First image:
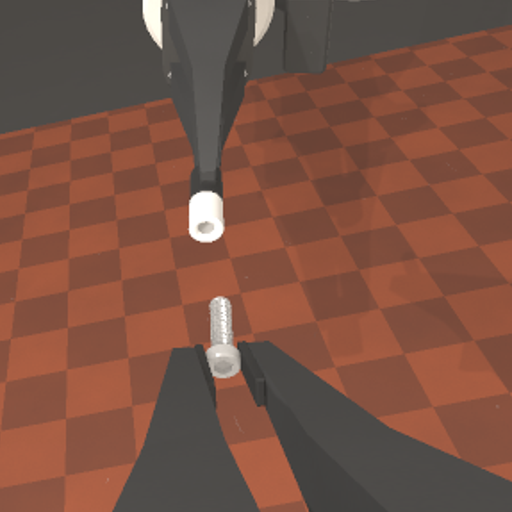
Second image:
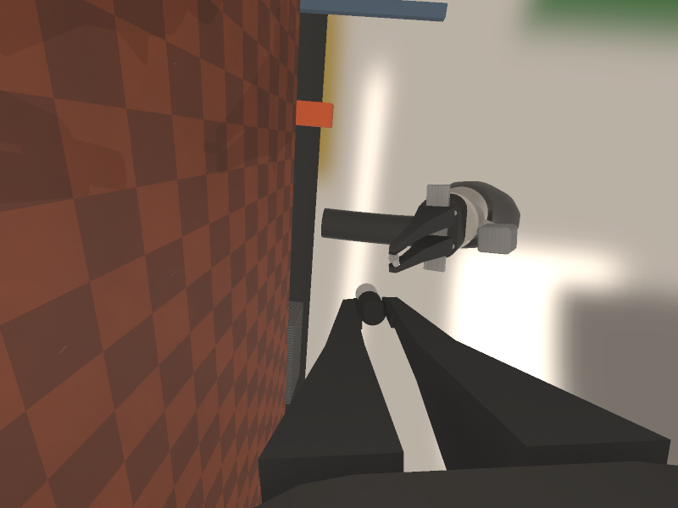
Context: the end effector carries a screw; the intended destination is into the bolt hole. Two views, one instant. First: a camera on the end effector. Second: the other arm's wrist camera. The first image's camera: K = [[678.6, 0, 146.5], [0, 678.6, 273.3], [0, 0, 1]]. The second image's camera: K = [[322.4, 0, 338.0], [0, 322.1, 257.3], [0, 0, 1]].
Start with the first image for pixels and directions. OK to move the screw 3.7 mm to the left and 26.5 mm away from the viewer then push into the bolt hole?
Not yet. Swing the screw's rear end 6° away from the viewer, pivoting on its leading end. Then make that move, and push it straight in.
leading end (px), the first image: (220,304)
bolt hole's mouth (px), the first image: (206,230)
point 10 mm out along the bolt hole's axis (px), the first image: (206,251)
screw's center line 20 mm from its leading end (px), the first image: (223,366)
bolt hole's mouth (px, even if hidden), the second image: (366,293)
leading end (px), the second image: (396,263)
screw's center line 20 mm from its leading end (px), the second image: (393,257)
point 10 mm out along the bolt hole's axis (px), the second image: (364,288)
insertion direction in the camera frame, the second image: [0.02, 0.18, -0.98]
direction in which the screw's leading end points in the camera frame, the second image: [-0.08, 0.20, -0.98]
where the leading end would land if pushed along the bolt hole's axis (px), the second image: (417,285)
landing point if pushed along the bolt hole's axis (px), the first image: (217,162)
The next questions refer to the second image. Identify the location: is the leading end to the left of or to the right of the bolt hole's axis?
right
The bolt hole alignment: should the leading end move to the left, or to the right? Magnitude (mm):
left, 26.4 mm
